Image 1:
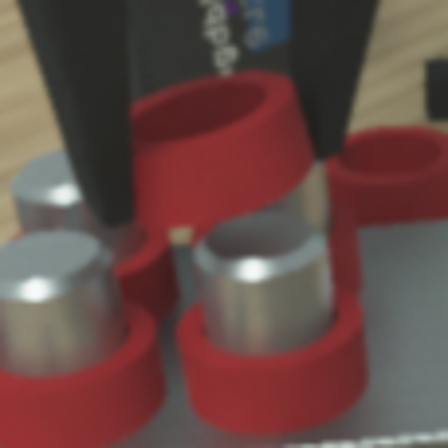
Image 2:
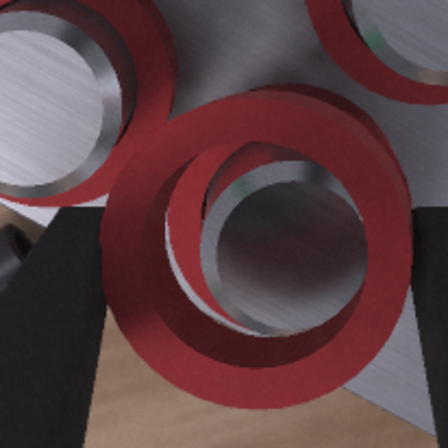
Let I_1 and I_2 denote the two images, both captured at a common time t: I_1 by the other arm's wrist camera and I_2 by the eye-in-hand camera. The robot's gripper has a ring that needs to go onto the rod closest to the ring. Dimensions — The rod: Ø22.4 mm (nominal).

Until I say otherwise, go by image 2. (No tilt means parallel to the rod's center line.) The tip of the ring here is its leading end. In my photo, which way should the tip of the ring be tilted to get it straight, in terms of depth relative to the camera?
Toward the camera

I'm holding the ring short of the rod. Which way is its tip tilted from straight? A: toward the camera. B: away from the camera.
B

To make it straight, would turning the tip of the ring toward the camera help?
Yes

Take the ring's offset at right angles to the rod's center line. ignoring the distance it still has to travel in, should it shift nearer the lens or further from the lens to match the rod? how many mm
further from the lens, 5.3 mm

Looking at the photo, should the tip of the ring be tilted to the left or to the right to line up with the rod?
To the left.

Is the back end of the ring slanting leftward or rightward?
It slants leftward.

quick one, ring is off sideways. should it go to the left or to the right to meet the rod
to the right

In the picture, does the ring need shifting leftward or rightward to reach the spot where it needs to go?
It needs shifting rightward.

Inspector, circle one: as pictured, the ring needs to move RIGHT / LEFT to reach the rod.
Right
